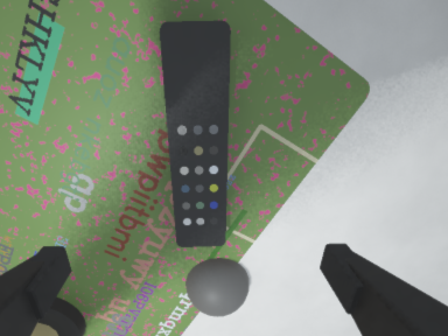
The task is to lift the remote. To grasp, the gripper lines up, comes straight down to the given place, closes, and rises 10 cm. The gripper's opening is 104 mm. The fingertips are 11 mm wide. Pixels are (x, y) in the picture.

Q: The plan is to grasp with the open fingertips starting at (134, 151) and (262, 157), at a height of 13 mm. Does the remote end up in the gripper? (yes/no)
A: yes
